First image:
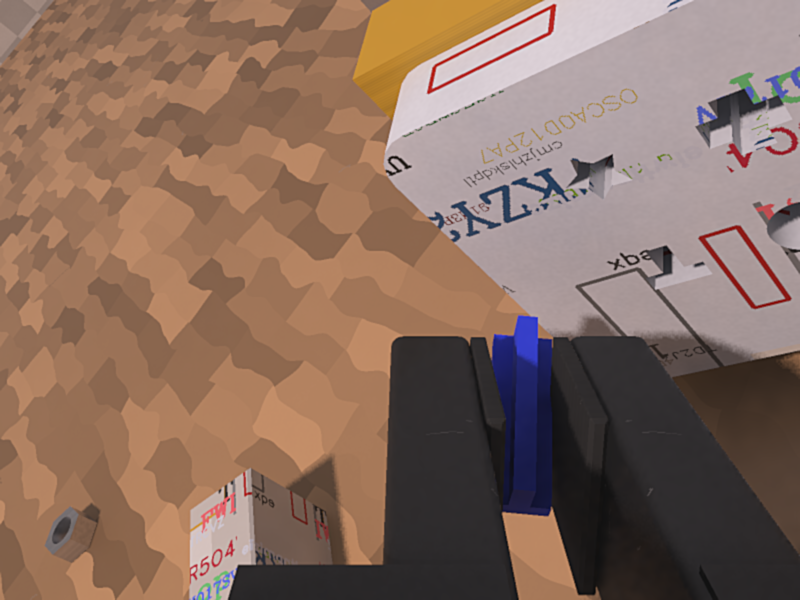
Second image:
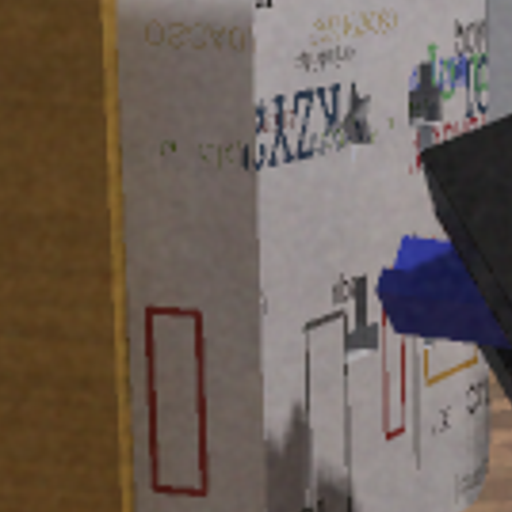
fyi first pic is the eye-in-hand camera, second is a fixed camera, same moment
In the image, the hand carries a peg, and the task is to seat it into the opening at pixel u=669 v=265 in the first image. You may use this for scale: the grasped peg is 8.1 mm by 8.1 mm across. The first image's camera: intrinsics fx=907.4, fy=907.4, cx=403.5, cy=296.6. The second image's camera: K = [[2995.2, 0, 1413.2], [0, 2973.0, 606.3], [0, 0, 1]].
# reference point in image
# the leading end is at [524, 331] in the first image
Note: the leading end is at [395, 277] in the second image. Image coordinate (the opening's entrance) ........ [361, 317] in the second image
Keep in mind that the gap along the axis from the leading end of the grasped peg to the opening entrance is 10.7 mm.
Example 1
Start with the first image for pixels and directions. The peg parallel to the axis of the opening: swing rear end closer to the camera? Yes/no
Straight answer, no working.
yes
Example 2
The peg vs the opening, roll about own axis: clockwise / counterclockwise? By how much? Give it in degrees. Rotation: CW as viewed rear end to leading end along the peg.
clockwise, 40°
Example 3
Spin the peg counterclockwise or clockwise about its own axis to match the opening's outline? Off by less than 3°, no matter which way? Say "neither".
counterclockwise
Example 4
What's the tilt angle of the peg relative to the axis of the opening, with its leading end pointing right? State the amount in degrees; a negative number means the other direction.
-4
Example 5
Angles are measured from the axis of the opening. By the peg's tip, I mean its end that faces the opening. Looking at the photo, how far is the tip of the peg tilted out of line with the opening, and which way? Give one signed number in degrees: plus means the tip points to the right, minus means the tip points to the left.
-4°
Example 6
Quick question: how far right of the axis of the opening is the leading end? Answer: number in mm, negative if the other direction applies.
-19.2
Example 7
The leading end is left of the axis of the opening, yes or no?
yes
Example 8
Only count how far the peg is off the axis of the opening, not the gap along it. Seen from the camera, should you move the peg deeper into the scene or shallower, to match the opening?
Shallower
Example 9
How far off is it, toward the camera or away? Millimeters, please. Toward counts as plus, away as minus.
-2.6 mm
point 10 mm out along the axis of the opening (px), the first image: [669, 325]
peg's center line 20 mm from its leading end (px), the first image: [521, 466]
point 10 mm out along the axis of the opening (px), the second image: [455, 324]
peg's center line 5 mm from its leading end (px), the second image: [446, 284]
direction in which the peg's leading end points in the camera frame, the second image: [-0.99, -0.13, -0.02]
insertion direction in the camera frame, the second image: [-1.00, -0.08, 0.04]
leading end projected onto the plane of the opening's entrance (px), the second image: [287, 268]
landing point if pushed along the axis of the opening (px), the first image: [531, 269]
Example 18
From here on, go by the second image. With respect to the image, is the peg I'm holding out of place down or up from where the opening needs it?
up
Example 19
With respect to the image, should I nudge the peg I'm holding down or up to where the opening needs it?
down
